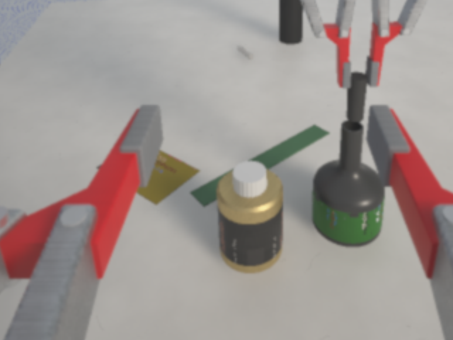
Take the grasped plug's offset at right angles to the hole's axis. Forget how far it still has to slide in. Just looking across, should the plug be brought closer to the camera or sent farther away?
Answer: farther away
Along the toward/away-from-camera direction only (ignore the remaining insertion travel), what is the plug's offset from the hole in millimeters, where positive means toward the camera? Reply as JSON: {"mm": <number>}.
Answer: {"mm": 3.8}
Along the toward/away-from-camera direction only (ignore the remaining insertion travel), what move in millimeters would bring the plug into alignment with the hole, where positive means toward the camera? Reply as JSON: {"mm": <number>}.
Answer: {"mm": -3.8}
